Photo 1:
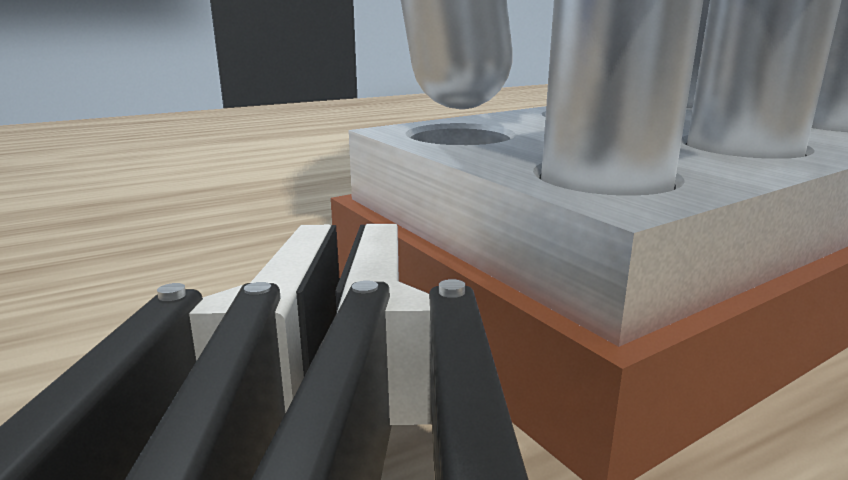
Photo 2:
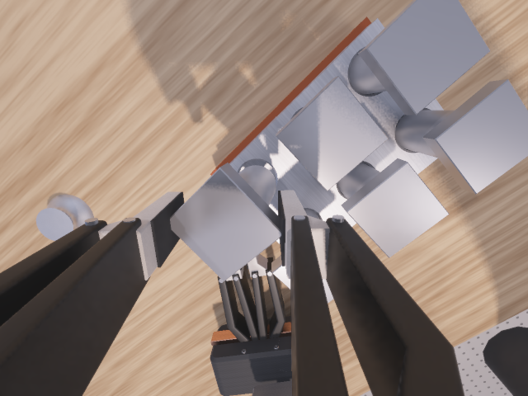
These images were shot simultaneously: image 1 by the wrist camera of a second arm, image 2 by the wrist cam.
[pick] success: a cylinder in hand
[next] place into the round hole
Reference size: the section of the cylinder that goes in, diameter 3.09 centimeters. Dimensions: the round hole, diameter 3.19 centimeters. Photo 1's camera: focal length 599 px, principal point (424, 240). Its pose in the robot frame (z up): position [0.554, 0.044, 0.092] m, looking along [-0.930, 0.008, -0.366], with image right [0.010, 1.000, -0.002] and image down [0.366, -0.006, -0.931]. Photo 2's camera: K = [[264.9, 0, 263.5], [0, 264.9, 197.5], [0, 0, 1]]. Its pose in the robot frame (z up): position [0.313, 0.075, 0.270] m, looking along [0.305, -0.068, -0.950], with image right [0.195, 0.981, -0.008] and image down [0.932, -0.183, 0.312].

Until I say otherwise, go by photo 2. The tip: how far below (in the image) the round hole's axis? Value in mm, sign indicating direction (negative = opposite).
-1
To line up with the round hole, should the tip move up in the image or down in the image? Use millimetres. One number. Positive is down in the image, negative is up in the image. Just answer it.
1
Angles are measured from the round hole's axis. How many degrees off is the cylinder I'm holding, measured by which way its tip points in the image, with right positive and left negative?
10°
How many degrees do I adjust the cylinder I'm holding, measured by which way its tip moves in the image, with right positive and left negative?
-10°
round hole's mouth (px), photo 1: (460, 133)
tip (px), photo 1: (468, 107)
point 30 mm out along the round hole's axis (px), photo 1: (462, 33)
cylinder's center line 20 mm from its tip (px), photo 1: (459, 41)
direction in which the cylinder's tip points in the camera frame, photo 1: [0.17, 0.93, 0.33]
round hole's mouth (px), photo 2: (257, 179)
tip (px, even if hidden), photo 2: (259, 180)
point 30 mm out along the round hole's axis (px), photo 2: (255, 189)
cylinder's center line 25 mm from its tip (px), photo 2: (252, 189)
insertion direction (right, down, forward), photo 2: [0.01, -0.31, 0.95]
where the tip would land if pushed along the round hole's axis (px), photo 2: (259, 178)
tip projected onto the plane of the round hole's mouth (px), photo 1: (468, 132)
